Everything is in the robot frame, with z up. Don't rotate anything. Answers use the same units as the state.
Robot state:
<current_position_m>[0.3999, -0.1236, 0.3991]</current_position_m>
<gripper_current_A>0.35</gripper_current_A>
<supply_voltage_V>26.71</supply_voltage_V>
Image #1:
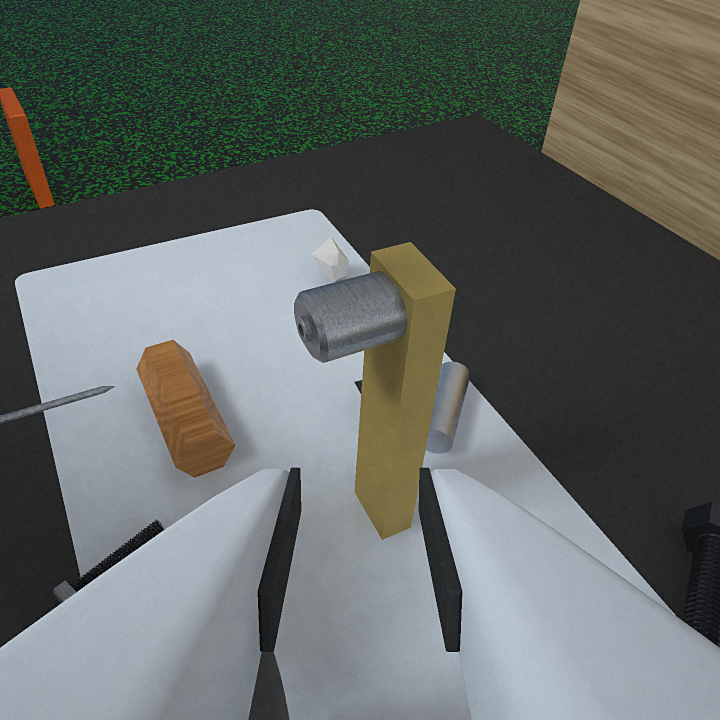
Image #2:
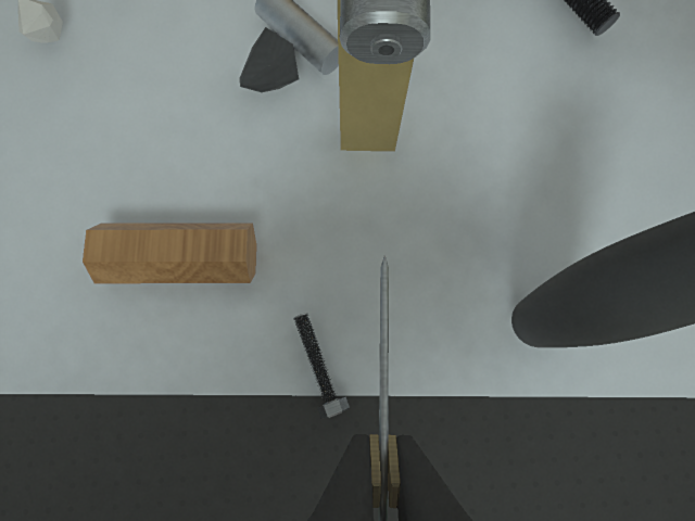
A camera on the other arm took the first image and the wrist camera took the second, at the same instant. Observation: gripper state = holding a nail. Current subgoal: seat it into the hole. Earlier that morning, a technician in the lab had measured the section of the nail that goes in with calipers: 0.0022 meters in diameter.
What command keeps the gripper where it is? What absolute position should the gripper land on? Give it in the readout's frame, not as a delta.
[0.3999, -0.1236, 0.3991]
